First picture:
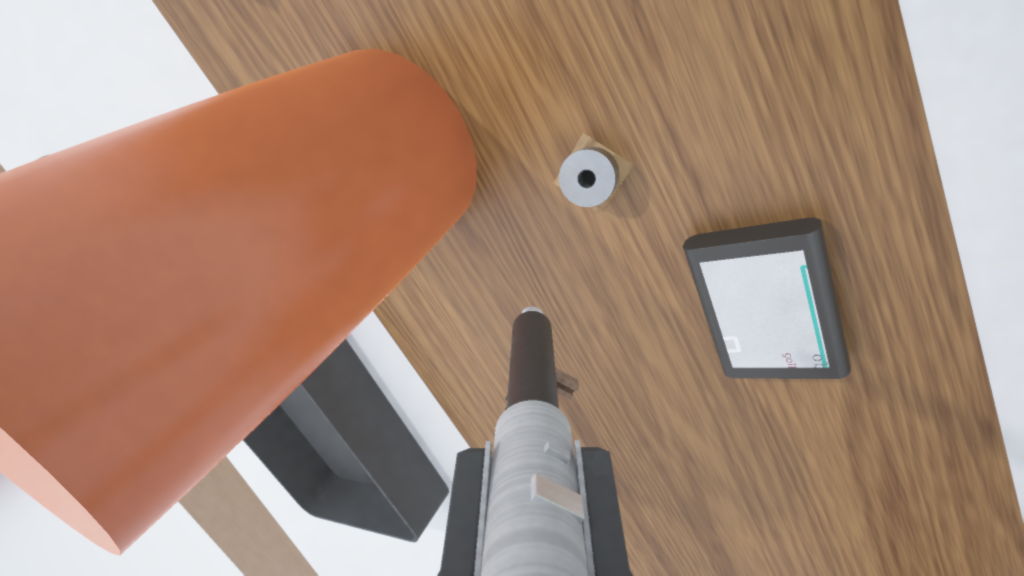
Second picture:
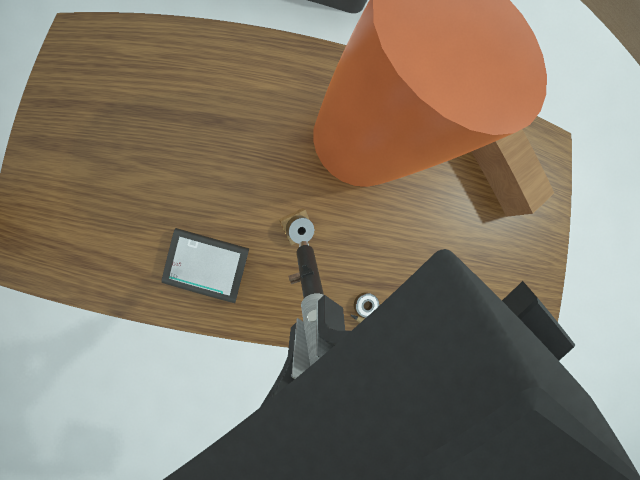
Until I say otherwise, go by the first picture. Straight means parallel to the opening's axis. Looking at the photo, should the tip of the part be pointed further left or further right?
It should be pointed further right.
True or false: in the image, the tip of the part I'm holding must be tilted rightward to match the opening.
True
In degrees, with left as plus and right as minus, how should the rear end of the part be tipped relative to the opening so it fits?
+17°
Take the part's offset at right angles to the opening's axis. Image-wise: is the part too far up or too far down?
Too far down
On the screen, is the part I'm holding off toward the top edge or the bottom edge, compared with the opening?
bottom
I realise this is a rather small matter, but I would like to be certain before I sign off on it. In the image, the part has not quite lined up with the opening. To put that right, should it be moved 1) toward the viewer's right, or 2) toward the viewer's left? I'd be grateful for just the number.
2
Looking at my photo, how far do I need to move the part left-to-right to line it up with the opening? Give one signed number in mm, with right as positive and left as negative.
-2 mm
